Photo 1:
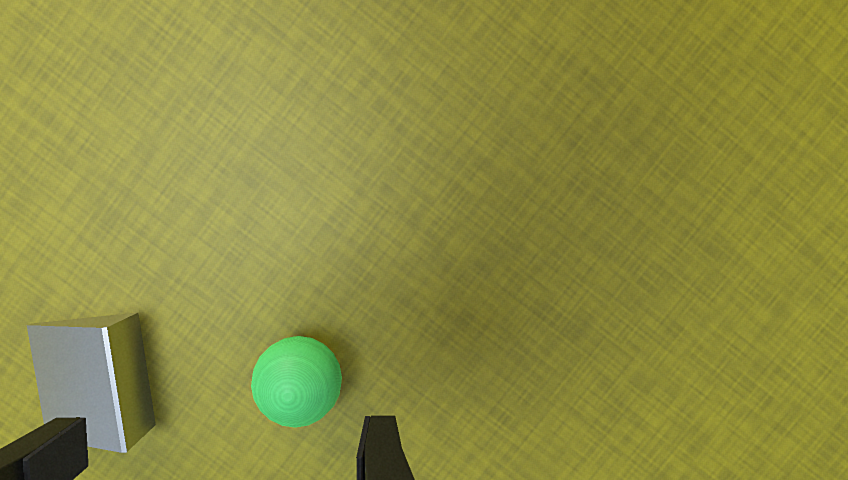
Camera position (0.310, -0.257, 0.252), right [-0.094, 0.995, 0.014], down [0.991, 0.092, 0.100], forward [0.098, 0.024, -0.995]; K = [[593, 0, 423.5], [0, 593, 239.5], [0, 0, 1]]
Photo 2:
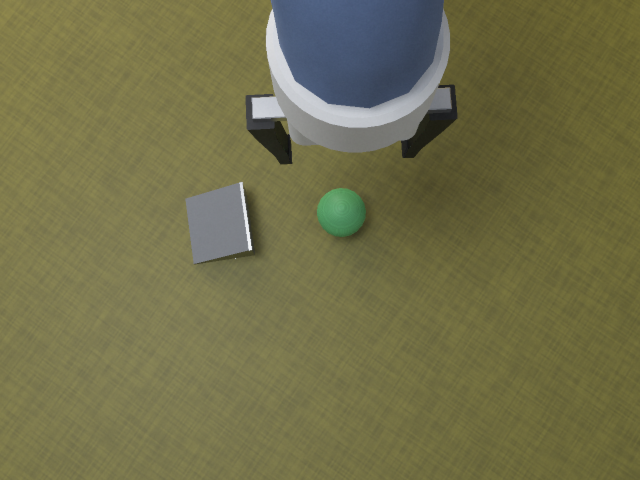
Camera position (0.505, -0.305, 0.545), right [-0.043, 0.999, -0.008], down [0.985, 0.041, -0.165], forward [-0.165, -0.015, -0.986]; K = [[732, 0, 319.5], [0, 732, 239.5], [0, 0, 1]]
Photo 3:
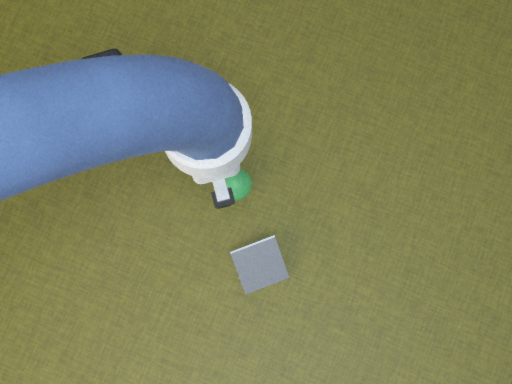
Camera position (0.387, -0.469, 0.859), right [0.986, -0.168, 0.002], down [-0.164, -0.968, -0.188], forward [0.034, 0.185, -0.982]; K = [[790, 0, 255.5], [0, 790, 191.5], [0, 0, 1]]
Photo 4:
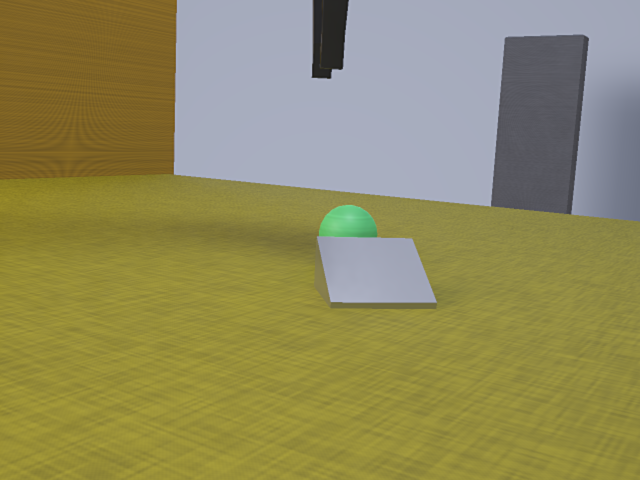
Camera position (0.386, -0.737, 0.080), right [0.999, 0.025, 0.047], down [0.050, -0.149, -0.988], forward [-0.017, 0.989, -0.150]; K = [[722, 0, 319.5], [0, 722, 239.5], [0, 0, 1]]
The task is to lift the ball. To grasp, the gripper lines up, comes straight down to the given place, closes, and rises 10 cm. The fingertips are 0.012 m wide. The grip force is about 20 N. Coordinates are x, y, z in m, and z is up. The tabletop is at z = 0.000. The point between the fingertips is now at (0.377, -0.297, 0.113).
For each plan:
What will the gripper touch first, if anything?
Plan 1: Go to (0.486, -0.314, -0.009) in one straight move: The table
